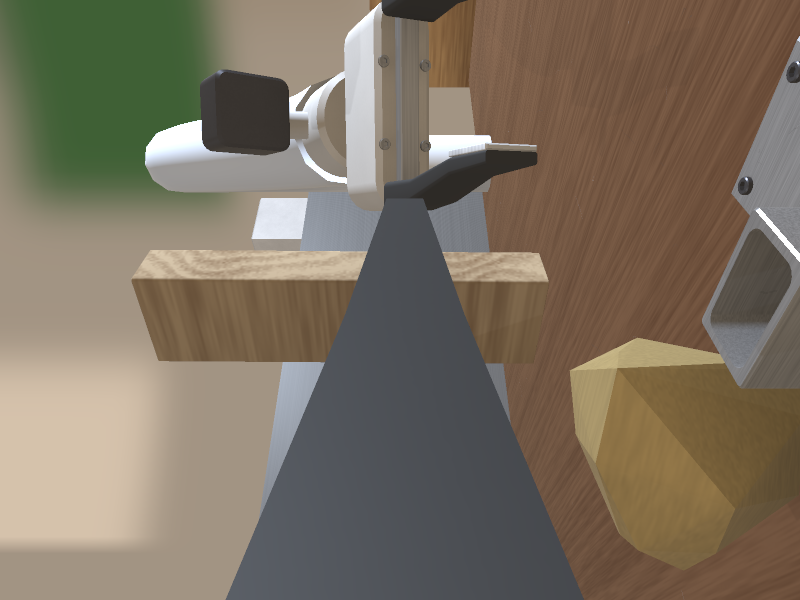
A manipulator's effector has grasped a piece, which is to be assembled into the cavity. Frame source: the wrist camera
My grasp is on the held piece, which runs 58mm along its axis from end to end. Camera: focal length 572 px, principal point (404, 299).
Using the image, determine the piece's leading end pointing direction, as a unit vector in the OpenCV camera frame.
[1.00, 0.01, 0.01]

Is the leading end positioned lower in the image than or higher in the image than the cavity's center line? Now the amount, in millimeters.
Lower, 1 mm

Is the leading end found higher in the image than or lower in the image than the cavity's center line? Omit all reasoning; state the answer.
Lower

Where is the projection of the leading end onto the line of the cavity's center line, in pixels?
(539, 300)

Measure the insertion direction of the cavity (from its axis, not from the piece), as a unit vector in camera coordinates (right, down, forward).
[1.00, 0.00, 0.00]

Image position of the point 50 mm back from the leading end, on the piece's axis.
(205, 306)

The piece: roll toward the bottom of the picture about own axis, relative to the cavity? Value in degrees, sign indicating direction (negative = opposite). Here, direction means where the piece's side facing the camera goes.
-4.1

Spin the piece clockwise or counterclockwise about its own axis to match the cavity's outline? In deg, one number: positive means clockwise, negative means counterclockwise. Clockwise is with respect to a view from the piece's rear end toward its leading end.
+4.1

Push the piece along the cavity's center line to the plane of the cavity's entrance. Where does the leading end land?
(737, 309)

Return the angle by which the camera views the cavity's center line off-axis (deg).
59.1°

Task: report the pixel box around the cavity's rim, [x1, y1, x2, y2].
[707, 221, 797, 374]

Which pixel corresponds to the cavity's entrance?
(746, 300)

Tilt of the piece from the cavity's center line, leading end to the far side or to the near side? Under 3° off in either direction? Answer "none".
none

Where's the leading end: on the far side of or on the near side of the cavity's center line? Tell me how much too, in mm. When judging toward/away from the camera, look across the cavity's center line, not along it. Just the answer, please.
Far side, 2 mm

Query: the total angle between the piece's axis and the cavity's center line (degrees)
0.6°
